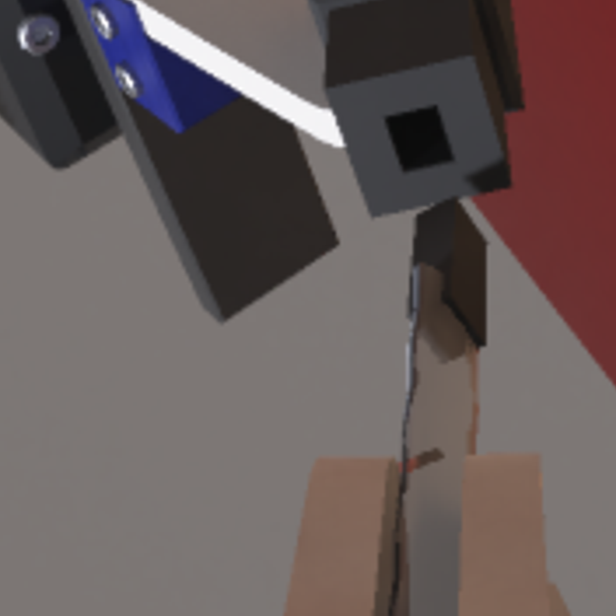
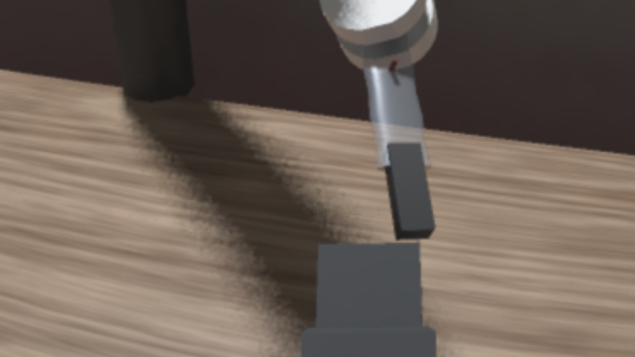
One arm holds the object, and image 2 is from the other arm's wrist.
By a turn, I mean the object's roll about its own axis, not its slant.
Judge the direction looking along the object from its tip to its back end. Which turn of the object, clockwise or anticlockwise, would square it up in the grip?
Anticlockwise
